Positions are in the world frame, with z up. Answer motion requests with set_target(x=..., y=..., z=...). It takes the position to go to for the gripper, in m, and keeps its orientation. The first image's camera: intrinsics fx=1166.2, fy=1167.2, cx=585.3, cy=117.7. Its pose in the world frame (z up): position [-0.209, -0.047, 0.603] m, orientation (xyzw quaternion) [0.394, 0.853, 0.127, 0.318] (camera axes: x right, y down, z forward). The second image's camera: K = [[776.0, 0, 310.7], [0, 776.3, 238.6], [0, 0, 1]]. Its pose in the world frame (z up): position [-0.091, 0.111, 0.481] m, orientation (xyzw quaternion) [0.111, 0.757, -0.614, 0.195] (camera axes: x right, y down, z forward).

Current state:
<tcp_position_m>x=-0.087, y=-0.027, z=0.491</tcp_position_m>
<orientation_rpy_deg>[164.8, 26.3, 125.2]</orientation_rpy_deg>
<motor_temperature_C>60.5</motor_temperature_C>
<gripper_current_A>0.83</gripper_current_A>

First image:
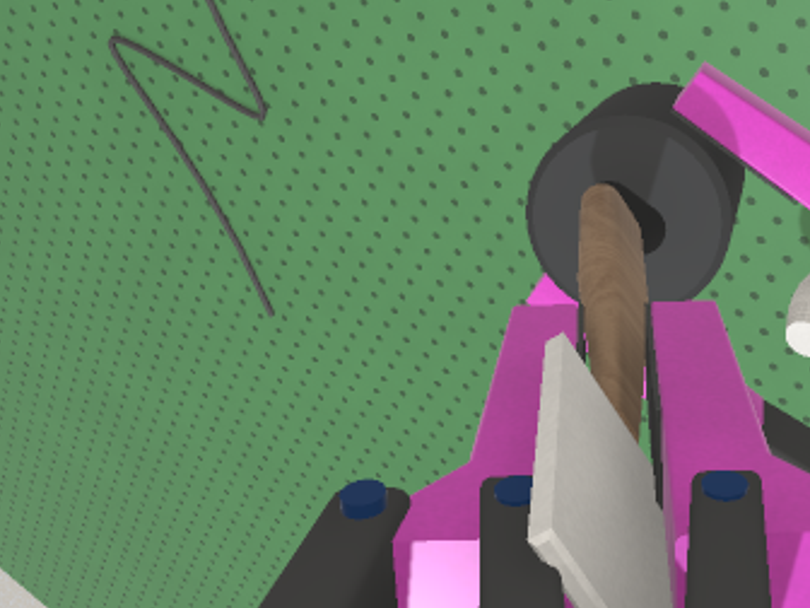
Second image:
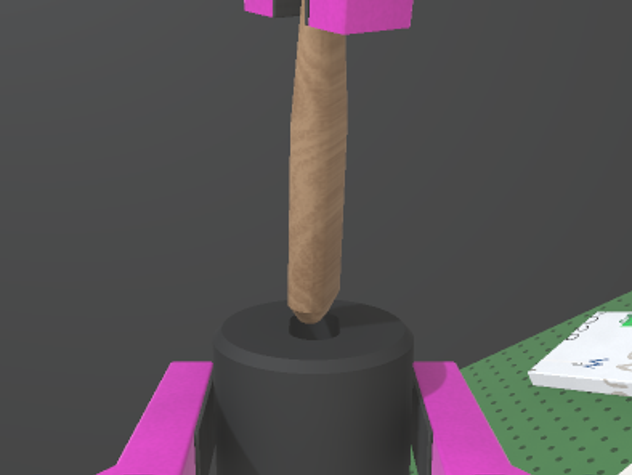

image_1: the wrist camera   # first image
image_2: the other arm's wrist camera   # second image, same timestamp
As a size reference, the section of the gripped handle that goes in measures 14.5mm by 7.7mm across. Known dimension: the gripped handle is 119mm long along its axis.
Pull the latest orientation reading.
[164.8, 26.3, 125.2]

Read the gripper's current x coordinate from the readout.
-0.087

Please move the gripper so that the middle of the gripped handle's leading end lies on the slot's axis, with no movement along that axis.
set_target(x=-0.087, y=-0.024, z=0.491)
